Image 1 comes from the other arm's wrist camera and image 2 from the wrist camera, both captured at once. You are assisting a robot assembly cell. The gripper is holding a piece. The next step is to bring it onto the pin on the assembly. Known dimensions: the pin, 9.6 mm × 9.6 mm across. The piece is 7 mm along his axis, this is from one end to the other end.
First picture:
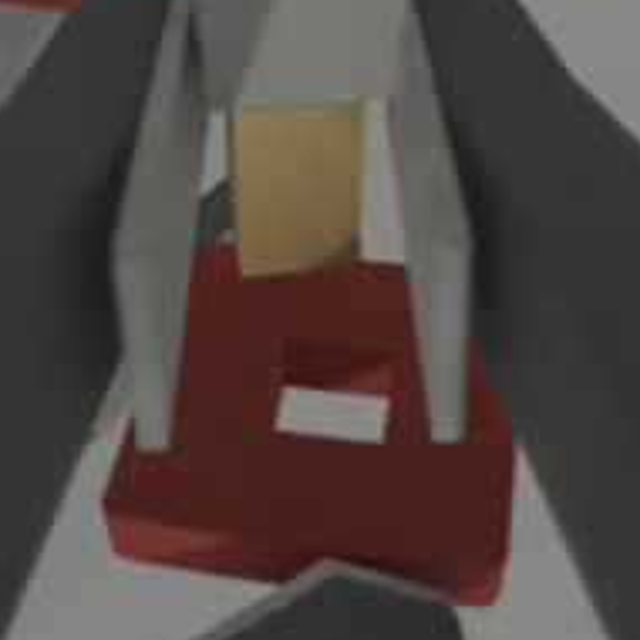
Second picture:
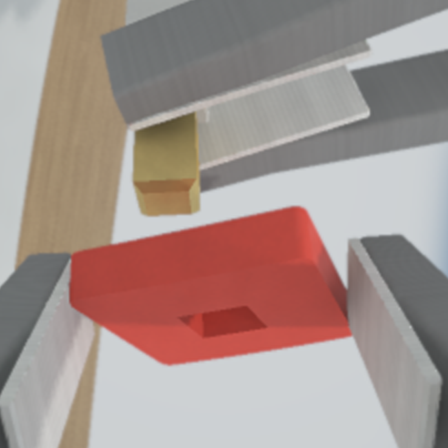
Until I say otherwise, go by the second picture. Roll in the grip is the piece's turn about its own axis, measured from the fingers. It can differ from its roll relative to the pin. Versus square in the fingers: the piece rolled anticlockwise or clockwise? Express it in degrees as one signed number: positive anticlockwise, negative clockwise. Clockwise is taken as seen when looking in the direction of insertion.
18
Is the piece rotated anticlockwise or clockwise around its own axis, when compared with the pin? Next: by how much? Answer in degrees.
anticlockwise, 18°
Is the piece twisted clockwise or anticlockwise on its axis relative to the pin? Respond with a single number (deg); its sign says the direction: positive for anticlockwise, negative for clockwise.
18
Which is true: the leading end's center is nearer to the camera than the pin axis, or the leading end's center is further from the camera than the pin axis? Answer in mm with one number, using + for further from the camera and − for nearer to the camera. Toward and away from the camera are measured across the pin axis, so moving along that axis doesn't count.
1.8
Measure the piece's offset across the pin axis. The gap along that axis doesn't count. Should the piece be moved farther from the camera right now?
No
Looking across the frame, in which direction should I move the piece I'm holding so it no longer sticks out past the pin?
To the left.
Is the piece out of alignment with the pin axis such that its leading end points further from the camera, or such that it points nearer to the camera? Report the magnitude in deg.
nearer, 1°
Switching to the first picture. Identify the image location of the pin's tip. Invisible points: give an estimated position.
(292, 240)
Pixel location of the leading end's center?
(330, 389)
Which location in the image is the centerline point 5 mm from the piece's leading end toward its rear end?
(330, 422)
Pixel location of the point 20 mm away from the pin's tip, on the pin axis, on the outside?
(293, 384)
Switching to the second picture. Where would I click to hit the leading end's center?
(221, 276)
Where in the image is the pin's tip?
(167, 204)
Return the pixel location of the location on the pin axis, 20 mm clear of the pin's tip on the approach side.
(169, 329)
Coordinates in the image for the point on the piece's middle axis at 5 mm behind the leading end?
(223, 308)
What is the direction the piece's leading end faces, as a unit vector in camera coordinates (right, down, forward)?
[-0.05, -0.84, 0.54]
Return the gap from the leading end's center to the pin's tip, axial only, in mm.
11.4 mm
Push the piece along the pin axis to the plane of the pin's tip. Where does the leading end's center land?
(217, 209)
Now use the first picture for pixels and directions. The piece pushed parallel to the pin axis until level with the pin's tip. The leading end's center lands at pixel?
(332, 303)
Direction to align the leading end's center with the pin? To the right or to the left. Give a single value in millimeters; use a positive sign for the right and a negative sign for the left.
-3.3
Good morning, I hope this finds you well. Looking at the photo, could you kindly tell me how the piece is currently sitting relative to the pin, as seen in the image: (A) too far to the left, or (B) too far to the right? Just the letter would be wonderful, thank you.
B
